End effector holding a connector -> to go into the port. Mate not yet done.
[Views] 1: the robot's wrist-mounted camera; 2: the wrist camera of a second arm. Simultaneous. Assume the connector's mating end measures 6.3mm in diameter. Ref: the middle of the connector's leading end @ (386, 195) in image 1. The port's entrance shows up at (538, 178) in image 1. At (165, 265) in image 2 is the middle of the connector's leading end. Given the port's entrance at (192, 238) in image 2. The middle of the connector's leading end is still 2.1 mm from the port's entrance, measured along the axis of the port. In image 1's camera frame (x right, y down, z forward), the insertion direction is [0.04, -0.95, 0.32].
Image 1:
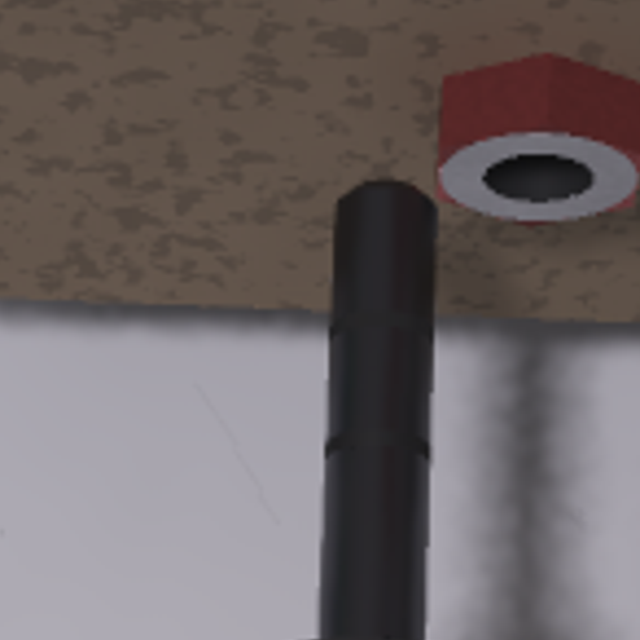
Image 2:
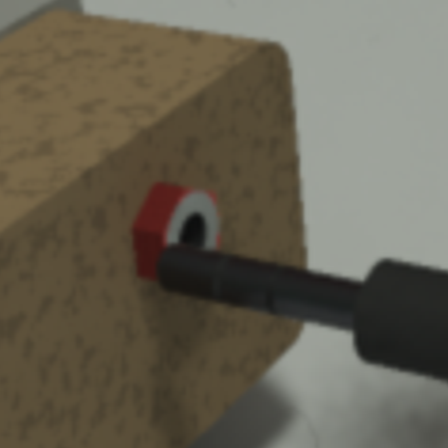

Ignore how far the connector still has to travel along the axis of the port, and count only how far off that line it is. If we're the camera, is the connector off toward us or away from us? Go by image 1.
toward us
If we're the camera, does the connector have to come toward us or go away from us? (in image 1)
away from us
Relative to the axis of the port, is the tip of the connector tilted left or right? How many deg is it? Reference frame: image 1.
0°
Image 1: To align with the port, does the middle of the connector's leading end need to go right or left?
right
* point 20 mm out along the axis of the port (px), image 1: (534, 483)
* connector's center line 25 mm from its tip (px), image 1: (373, 585)
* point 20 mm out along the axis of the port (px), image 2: (327, 265)
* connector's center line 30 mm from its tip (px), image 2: (377, 311)
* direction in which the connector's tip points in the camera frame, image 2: [-0.88, -0.19, 0.43]
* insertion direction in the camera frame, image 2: [-0.88, -0.19, 0.43]
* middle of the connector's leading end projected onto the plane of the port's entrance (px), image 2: (151, 262)
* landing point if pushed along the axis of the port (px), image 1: (388, 164)
